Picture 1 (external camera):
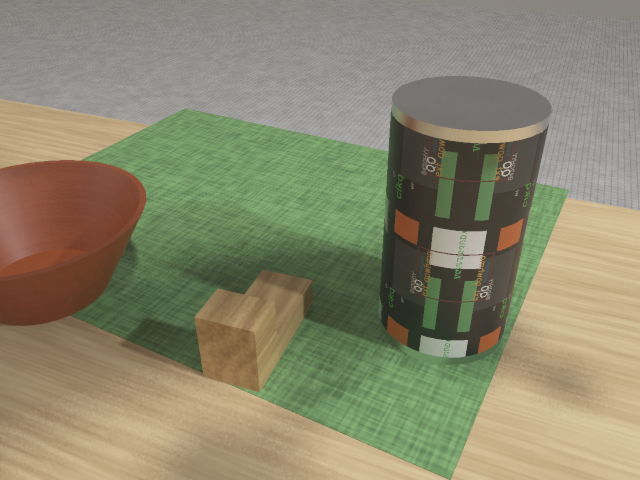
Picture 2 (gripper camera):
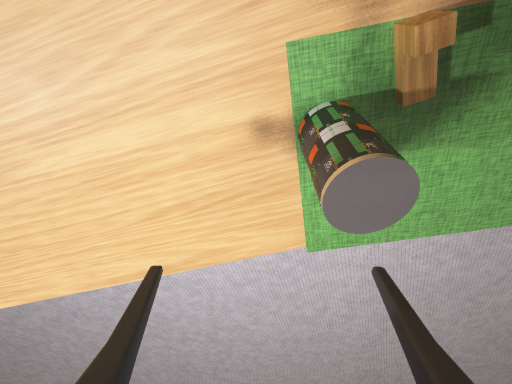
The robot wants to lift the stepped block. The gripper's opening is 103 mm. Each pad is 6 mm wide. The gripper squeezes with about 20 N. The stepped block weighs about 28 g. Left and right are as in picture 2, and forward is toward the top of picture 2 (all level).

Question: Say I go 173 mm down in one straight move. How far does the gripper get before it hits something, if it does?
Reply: About 63 mm
